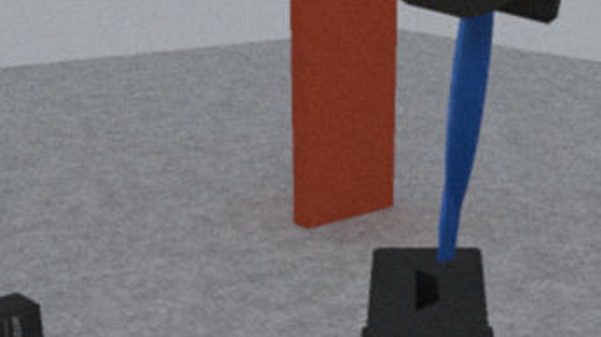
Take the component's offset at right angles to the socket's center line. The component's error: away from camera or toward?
Away from the camera.
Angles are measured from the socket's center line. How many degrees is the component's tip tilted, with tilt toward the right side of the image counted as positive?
-6°
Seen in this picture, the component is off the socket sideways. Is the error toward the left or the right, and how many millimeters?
Toward the right, 1.8 mm
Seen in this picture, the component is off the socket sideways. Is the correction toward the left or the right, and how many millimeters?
Toward the left, 1.8 mm
